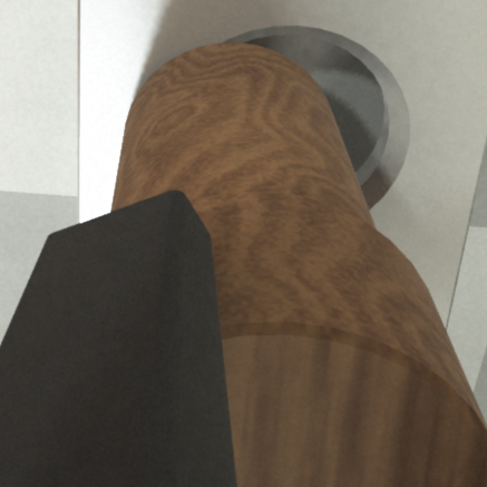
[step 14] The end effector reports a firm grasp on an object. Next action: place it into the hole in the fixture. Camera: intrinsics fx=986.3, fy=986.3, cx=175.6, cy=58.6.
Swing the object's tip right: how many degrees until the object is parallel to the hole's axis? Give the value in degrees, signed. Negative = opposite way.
1
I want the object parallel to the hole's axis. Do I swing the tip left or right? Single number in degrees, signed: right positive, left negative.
1
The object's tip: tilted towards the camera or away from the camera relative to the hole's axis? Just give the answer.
Away
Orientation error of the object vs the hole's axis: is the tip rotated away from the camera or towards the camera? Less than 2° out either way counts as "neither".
Away
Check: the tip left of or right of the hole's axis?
Left
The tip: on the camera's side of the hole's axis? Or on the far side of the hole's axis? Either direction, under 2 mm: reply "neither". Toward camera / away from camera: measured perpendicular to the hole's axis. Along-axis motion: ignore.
neither
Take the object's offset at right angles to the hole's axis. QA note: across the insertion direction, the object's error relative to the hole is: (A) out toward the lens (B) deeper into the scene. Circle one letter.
A
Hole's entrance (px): (284, 139)
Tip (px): (229, 144)
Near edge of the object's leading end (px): (216, 43)
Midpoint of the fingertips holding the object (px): (243, 394)
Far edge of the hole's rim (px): (293, 227)
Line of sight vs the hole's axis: 31°
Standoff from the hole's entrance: 2 mm
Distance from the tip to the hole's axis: 6 mm
